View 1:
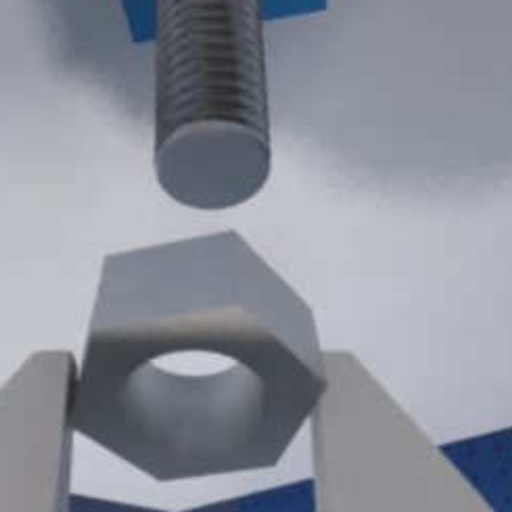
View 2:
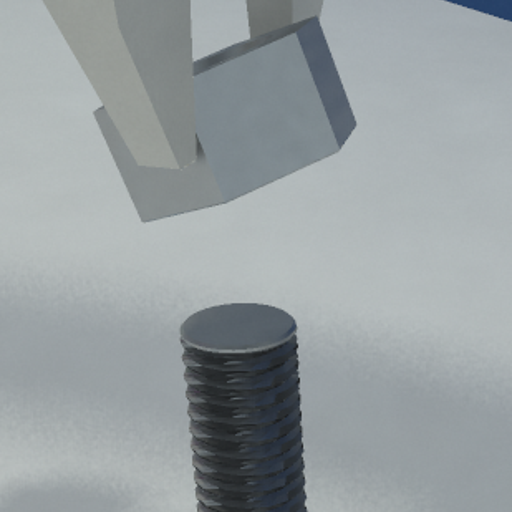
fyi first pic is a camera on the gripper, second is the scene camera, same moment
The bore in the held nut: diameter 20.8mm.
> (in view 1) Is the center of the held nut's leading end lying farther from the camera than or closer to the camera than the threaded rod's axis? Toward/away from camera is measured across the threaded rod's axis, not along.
farther
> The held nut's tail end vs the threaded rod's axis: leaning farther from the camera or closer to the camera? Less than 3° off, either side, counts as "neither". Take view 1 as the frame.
closer
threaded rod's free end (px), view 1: [212, 172]
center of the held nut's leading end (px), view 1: [194, 328]
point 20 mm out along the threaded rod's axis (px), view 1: [215, 274]
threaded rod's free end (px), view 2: [238, 323]
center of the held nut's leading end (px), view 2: [252, 174]
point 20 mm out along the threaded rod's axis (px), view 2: [228, 204]
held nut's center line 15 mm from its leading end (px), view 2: [212, 76]
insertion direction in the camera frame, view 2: [0.01, 0.84, 0.54]
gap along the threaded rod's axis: 26 mm
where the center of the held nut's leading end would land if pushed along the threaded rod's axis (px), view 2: [262, 335]
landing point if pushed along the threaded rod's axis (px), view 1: [193, 197]
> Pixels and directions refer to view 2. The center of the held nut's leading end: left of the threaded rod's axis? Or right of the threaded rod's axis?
right
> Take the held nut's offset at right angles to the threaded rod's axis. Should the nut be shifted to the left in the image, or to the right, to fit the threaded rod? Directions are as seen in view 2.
It should be shifted to the left.
